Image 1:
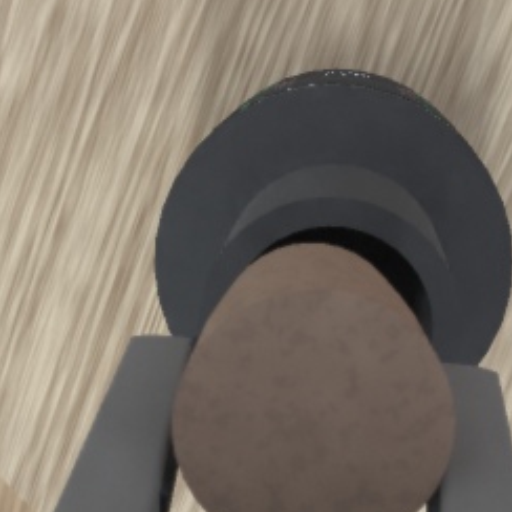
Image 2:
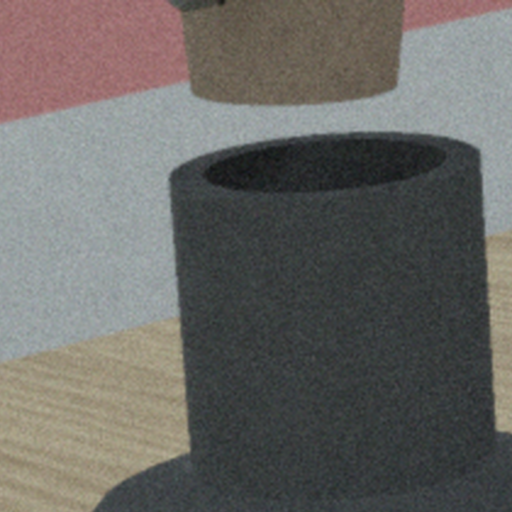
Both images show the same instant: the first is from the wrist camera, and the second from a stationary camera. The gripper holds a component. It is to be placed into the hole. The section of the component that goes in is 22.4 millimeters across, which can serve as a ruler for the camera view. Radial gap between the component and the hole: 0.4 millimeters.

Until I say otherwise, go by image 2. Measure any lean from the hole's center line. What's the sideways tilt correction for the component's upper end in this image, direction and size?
Left, 2°
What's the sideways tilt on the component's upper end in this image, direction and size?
Right, 2°
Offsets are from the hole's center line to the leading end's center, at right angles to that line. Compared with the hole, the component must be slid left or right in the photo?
Right
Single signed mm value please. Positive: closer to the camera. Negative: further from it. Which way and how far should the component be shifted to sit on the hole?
-0.7
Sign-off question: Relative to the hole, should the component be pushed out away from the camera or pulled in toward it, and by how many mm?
Out away from the camera, 0.7 mm
